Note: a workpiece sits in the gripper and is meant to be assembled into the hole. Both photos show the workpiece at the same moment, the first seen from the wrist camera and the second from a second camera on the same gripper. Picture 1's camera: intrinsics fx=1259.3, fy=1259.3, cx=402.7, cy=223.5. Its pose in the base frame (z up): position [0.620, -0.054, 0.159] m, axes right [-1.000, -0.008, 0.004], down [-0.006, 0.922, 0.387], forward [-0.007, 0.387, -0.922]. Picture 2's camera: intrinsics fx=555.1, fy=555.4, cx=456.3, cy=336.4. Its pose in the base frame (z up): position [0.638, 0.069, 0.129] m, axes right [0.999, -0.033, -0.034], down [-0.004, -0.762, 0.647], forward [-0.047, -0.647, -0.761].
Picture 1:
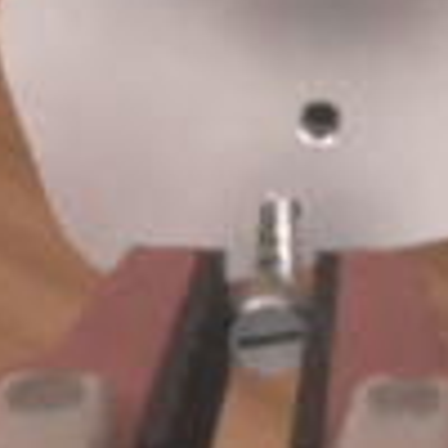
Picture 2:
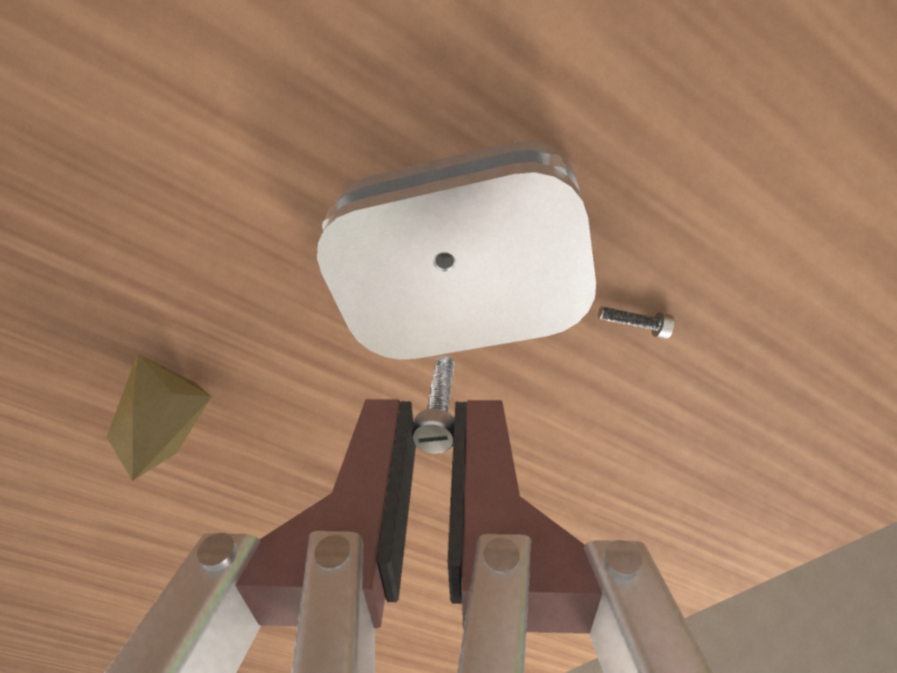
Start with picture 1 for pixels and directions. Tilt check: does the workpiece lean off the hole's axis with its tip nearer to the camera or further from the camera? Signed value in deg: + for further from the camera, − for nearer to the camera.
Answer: -6
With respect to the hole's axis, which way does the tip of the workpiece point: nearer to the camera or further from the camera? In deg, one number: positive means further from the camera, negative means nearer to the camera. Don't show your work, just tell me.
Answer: -6
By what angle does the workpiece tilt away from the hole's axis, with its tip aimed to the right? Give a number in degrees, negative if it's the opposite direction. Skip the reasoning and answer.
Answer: -4
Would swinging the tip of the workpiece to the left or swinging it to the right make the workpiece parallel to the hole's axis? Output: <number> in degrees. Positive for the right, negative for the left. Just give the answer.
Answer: 4
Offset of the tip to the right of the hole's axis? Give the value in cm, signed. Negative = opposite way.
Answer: -0.22
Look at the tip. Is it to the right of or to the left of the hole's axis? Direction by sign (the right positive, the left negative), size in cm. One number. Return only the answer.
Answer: -0.22
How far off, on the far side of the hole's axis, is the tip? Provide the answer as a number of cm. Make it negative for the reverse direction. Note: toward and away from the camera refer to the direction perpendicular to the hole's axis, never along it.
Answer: -0.19
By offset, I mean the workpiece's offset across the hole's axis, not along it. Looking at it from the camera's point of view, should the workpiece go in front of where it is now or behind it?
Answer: behind
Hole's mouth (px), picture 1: (319, 122)
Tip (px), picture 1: (280, 210)
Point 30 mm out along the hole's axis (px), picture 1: (302, 216)
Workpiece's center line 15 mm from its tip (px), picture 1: (273, 294)
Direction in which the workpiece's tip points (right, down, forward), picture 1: [-0.04, -0.49, 0.87]
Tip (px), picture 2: (445, 363)
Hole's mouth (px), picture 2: (444, 261)
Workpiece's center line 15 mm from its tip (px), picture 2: (437, 412)
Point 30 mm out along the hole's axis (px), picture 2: (437, 341)
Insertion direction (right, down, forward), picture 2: [0.03, -0.65, 0.76]
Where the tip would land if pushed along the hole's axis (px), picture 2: (451, 269)
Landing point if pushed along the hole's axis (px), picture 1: (304, 104)
